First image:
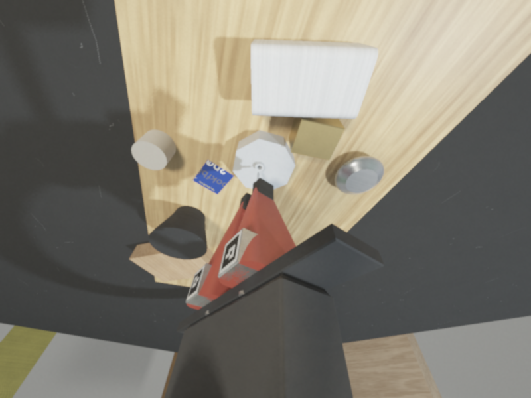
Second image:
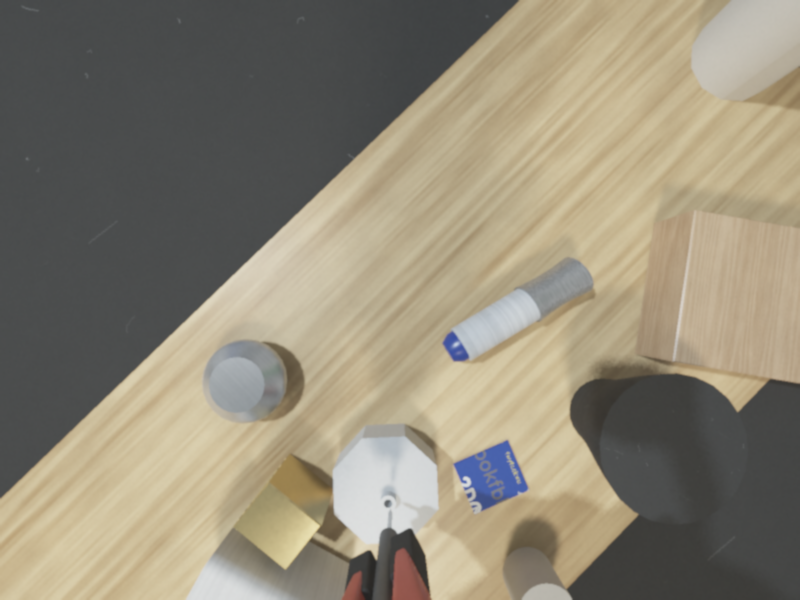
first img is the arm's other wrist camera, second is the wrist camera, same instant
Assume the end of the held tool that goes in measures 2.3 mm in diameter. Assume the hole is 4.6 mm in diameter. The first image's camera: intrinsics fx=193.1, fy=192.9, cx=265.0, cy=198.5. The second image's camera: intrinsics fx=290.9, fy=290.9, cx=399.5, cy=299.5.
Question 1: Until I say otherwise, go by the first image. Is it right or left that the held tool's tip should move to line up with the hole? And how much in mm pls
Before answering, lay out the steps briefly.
Tip at [258, 171], hole at [259, 167]
Gap along the axis ≈ 5.0 mm
Pushed straight in, it lands at [258, 168]
Its miss has a component of 0.9 px left
Scale that way ≈ 1.07 px/mm
Offset = 0.9 / 1.07 = 0.8 mm
So: right, 0.8 mm
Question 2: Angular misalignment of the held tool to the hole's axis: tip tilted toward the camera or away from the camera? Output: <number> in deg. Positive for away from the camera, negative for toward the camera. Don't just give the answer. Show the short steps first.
If it were straight, the held tool would be seen about 35° from end-on
It's seen about 36° from end-on
Its back end leans 36 - 35 = 1° away from the camera, so its tip points toward the camera
So: -1
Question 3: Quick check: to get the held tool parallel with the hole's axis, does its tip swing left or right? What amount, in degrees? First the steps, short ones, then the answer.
Tip at [258, 171]
10 mm back along its center line: [257, 178]
If it were straight, that would be at [257, 178]
The difference has a component of 0.3 px right
At about 1.14 px/mm, that's 0.3 / 1.14 = 0.3 mm
Its back end leans asin(0.3 / 10) = 2° that way, so its tip points left
So: right, 2°
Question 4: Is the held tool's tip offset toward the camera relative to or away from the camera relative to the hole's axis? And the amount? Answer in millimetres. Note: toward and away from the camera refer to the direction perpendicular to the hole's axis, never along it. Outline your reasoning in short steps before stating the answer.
The first image: tip at [258, 171], hole at [259, 167]
The second image: tip at [390, 508], hole at [388, 503]
Let g be the gap along the axis, d the offset away from the first image's camera, and s the offset to the right in the first image
s ≈ -0.8 mm
In the first image it looks 4.0 mm out along the axis: 0.56 g + 0.83 d = 4.0
In the second image it looks 2.1 mm out along the axis: 0.55 g - 0.72 d - 0.42 s = 2.1
Solving: g = 5.1 mm, d = 1.4 mm
So: away, 1.4 mm
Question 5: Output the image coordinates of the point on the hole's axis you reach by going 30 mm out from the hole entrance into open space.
[257, 188]
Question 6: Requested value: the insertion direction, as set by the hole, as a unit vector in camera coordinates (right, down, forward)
[0.03, -0.68, 0.73]
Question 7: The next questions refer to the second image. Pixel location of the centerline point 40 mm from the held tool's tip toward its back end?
[385, 581]
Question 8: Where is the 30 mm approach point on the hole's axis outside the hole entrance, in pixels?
[385, 551]
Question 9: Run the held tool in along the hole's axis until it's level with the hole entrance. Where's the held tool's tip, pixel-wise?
[390, 502]
